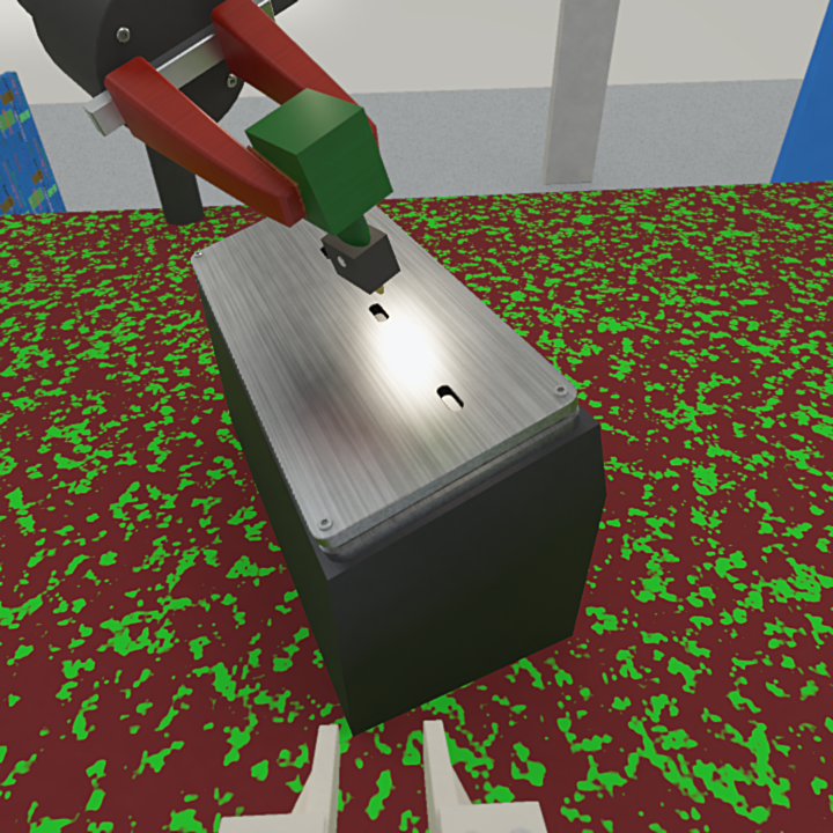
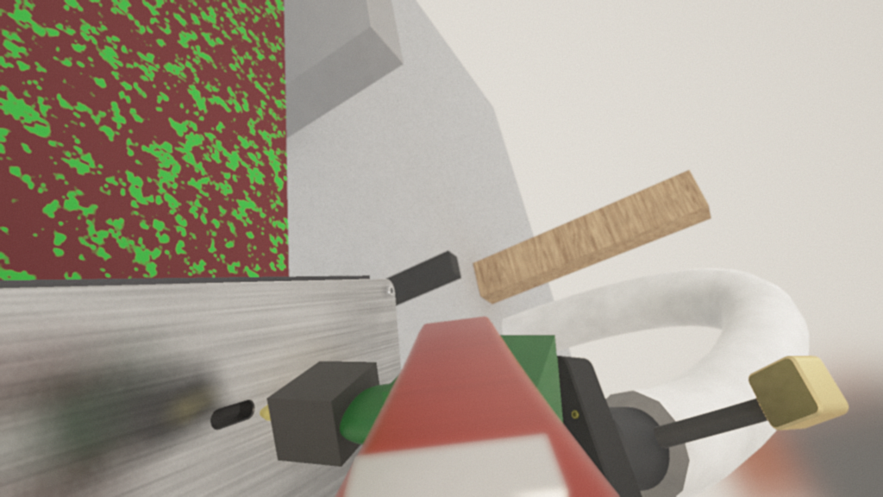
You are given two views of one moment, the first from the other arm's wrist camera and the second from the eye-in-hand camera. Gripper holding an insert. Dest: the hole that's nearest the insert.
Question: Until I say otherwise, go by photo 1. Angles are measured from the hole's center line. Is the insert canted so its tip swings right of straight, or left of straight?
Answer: Right

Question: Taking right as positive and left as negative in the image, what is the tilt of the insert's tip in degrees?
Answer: 2°

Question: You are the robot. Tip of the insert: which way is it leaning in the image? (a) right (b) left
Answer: a

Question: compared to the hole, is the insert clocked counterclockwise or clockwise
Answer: counterclockwise

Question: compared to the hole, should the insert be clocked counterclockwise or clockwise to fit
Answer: clockwise

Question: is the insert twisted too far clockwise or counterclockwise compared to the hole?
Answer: counterclockwise

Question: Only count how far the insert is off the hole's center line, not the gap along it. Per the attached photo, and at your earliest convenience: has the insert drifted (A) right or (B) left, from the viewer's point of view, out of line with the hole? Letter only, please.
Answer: A

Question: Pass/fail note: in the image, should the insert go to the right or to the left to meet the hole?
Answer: To the left

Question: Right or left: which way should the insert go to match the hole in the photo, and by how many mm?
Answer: Left, 2.3 mm

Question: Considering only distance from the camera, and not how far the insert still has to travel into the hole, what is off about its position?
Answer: It is too close to the camera

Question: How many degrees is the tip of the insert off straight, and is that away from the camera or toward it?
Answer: 5°, away from the camera
